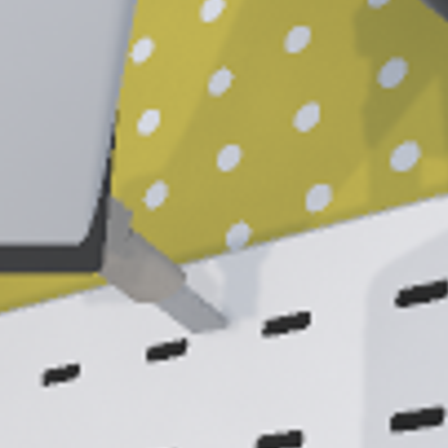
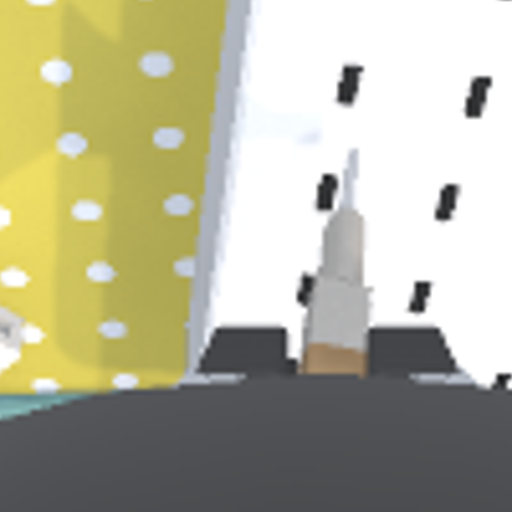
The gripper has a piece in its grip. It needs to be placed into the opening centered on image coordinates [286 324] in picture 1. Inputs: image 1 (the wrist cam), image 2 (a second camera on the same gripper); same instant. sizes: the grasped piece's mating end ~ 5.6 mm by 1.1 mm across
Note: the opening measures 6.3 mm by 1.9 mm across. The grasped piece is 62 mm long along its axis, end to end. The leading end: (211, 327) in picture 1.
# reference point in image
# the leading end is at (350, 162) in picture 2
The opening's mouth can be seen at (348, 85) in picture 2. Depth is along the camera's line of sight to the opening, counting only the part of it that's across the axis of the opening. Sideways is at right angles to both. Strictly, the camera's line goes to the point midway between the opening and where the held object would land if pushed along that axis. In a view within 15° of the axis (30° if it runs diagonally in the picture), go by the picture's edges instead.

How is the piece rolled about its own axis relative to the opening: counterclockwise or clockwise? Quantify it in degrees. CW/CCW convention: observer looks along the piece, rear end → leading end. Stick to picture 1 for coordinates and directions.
Hard to tell from this view: somewhere between 26.0° clockwise and 4.0° counterclockwise. A closer look or another angle would help.
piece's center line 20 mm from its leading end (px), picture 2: (339, 285)
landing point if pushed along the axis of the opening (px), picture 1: (237, 342)
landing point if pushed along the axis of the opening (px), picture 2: (348, 129)
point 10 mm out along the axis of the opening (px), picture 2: (352, 142)

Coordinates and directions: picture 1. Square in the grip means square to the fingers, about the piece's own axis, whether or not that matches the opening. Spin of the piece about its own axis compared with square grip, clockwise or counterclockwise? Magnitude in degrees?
Can't tell exactly from this view: probably between 25.0° clockwise and 4.0° counterclockwise. A closer look or another angle would help.
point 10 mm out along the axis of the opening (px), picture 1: (242, 296)

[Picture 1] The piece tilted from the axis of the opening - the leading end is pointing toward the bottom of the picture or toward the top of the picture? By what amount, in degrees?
4.9° down

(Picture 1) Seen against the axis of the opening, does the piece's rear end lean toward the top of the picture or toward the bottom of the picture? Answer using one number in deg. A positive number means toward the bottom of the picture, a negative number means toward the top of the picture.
-4.9

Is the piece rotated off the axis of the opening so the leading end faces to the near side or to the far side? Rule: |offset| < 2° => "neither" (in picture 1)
near side

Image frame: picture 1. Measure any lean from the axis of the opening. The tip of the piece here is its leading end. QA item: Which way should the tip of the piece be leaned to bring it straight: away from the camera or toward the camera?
The tip should be leaned 3.7° away from the camera.
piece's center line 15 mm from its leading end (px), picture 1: (141, 272)

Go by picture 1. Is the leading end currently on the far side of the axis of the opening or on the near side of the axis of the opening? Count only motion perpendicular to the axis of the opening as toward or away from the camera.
far side
